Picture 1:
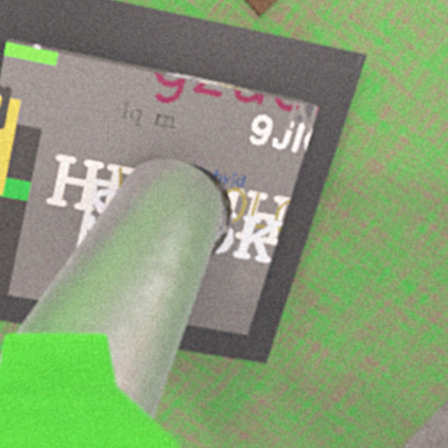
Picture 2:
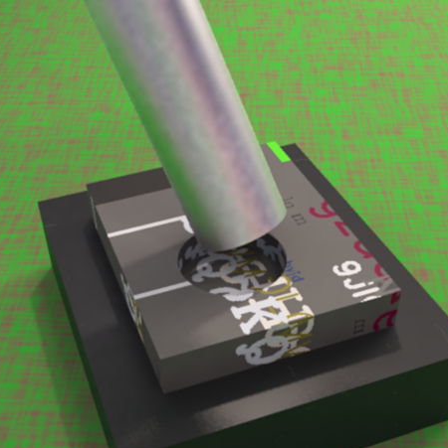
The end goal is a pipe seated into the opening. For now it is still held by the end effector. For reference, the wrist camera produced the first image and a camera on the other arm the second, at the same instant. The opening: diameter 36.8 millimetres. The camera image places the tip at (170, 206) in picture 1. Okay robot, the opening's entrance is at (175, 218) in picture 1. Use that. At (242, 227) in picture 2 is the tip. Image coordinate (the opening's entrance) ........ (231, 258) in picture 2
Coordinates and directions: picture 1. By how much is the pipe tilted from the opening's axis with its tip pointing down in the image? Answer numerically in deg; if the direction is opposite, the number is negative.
-10
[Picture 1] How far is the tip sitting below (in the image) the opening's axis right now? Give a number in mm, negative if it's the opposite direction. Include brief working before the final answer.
Tip at (170, 206), opening at (175, 218)
Gap along the axis ≈ 7.9 mm
Pushed straight in, it lands at (164, 198)
Its miss has a component of 20.2 px up in the image
Scale that way ≈ 2.98 px/mm
Offset = 20.2 / 2.98 = 6.8 mm
=> -6.8
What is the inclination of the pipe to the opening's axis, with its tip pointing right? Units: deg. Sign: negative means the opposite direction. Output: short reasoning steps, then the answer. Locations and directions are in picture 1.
Tip at (170, 206)
50 mm back along its center line: (119, 304)
If it were straight, that would be at (221, 280)
The difference has a component of 94.5 px left
At about 4.33 px/mm, that's 94.5 / 4.33 = 21.8 mm
Its back end leans asin(21.8 / 50) = 26° that way, so its tip points right
=> +26
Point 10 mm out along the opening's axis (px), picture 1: (183, 229)
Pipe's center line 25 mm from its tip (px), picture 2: (213, 160)
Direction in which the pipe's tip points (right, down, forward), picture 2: [0.41, 0.84, 0.35]
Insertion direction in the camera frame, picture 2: [0.05, 0.75, 0.66]
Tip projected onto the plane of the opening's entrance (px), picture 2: (242, 245)
